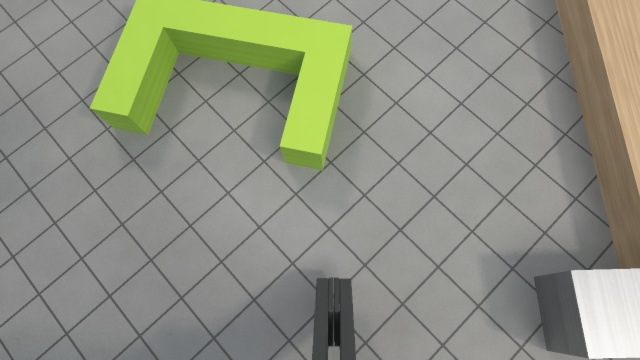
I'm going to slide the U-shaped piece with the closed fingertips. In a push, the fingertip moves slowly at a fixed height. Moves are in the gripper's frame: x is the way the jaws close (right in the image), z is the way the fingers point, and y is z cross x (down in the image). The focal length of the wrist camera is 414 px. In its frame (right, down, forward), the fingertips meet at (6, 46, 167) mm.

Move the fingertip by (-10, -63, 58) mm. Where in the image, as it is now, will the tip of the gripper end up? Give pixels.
(312, 104)

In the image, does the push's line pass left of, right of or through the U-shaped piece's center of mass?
Right of it

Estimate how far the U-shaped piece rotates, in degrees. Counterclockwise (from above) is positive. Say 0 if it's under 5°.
17
